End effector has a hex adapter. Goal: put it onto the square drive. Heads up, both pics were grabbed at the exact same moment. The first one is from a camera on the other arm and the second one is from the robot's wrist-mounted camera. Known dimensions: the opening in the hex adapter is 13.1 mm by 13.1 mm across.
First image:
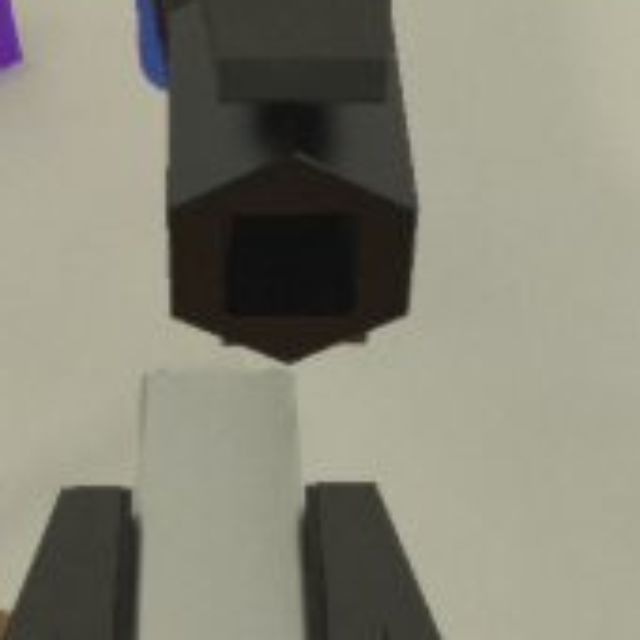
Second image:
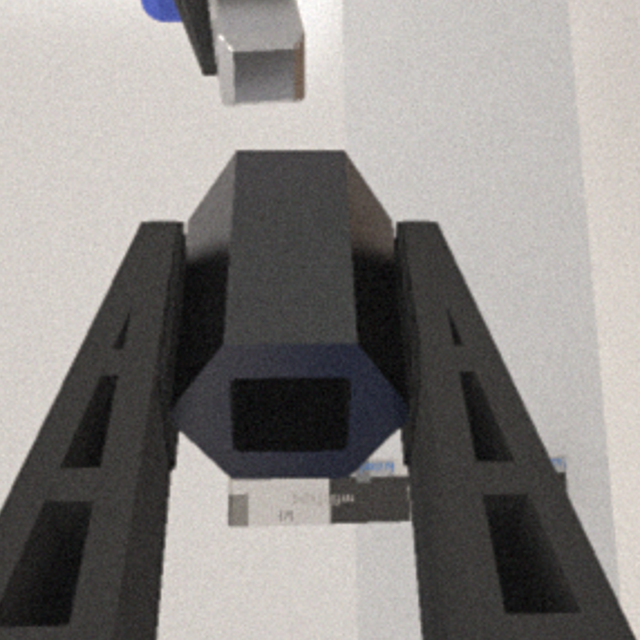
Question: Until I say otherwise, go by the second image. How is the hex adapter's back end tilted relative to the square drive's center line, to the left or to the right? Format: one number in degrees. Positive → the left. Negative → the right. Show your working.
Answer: Leading end at (290, 219)
30 mm back along its center line: (290, 395)
If it were straight, that would be at (323, 393)
The difference has a component of 32.4 px to the left
At about 8.91 px/mm, that's 32.4 / 8.91 = 3.6 mm
Its back end leans asin(3.6 / 30) = 7° that way, so its leading end points to the right
Answer: 7
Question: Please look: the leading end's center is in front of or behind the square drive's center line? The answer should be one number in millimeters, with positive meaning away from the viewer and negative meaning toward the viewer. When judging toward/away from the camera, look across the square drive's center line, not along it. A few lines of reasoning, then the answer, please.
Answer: The second image: leading end at (290, 219), square drive at (264, 76)
The first image: leading end at (291, 266), square drive at (218, 415)
Let g be the gap along the axis, d the offset away from the second image's camera, and s the offset to the right in the second image
s ≈ 0.0 mm
In the second image it looks 19.3 mm out along the axis: 0.56 g + 0.83 d = 19.3
In the first image it looks 14.3 mm out along the axis: 0.63 g - 0.11 d - 0.77 s = 14.3
Solving: g = 23.9 mm, d = 7.1 mm
Answer: 7.1
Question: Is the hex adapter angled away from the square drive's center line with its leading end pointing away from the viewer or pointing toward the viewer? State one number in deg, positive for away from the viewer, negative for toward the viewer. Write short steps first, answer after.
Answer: Leading end at (290, 219)
30 mm back along its center line: (290, 395)
If it were straight, that would be at (323, 393)
The difference has a component of 3.0 px toward the viewer
At about 5.6 px/mm, that's 3.0 / 5.6 = 0.5 mm
Its back end leans asin(0.5 / 30) = 1° that way, so its leading end points away from the viewer
Answer: 1
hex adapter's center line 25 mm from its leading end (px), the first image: (282, 110)
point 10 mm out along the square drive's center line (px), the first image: (217, 345)
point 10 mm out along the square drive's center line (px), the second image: (271, 115)
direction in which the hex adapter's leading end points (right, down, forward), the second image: [-0.05, -0.66, 0.75]
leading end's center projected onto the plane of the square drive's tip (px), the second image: (271, 115)
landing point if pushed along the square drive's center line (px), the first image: (302, 423)
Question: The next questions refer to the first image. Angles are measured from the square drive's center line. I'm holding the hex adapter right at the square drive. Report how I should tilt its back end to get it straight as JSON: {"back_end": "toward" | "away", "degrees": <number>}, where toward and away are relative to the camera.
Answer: {"back_end": "away", "degrees": 7}
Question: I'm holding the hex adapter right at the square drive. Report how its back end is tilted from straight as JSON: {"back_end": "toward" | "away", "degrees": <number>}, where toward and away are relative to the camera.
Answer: {"back_end": "toward", "degrees": 7}
